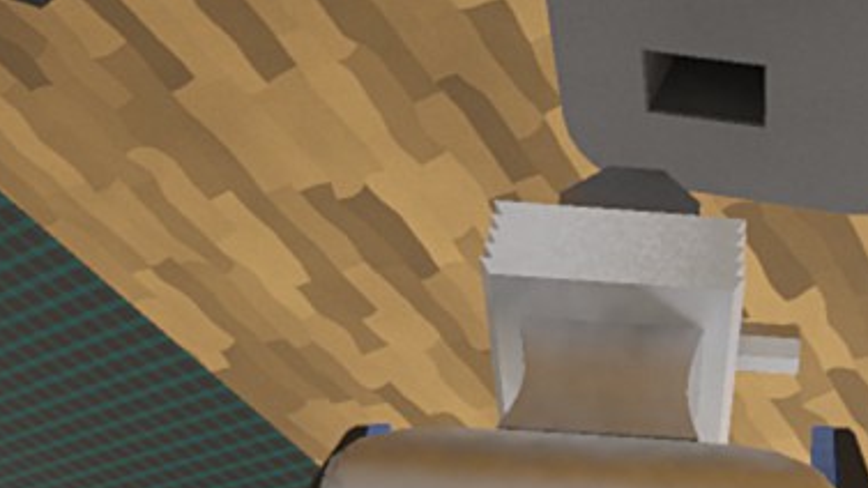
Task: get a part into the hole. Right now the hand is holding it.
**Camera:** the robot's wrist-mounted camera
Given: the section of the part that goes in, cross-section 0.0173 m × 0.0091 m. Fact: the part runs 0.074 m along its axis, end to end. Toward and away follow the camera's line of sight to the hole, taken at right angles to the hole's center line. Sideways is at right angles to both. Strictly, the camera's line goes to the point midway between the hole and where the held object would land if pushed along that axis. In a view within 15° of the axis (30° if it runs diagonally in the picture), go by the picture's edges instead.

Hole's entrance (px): (704, 89)
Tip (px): (636, 179)
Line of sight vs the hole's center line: 35 degrees
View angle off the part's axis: 36 degrees
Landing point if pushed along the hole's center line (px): (683, 82)
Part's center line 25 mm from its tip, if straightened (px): (576, 306)
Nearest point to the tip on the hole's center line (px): (659, 187)
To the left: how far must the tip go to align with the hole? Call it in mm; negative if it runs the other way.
-3.2
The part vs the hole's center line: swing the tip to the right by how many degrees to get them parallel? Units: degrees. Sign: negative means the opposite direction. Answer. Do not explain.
11
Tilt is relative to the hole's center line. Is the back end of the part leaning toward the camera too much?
Yes
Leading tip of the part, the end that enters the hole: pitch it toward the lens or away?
Toward the lens
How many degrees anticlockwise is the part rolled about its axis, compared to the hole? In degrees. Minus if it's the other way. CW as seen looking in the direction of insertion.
-5
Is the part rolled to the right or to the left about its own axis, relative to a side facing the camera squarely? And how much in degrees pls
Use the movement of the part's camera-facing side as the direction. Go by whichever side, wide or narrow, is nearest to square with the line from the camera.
5 degrees left
